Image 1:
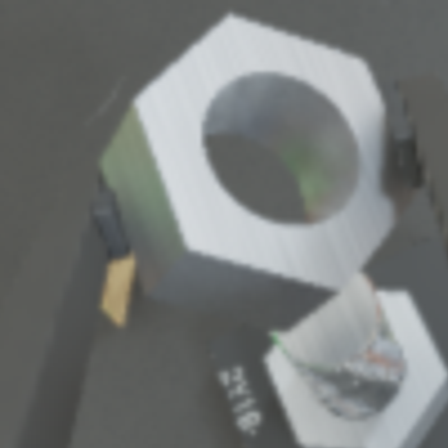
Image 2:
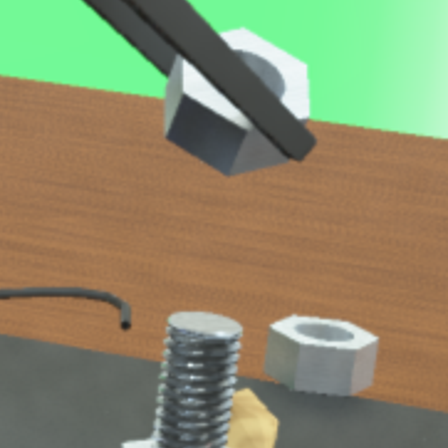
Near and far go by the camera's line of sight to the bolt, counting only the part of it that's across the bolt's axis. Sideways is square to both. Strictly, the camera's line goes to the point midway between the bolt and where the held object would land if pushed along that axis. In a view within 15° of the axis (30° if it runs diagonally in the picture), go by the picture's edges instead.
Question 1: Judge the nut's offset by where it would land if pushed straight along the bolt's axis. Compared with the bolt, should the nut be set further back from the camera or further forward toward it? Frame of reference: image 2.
Further forward
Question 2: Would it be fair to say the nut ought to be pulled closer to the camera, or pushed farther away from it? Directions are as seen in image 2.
pulled
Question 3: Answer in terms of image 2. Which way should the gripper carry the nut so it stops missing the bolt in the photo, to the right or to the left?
It should carry it to the right.
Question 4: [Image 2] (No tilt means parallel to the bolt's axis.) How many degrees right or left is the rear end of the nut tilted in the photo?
12° right.
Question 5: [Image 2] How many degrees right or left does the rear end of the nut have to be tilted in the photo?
12° left.
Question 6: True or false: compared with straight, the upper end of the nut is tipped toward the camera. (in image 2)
True
